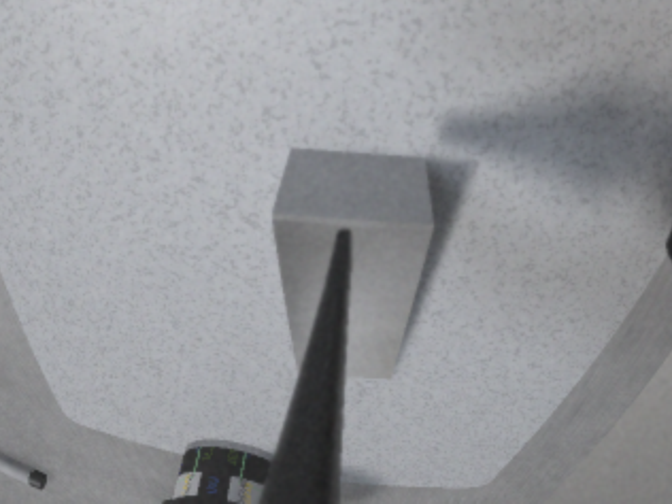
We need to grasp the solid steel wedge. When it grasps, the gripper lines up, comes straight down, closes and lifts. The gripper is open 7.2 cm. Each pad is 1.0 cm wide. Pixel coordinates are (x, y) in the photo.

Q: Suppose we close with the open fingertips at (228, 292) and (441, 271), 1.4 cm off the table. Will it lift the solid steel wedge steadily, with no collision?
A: Yes
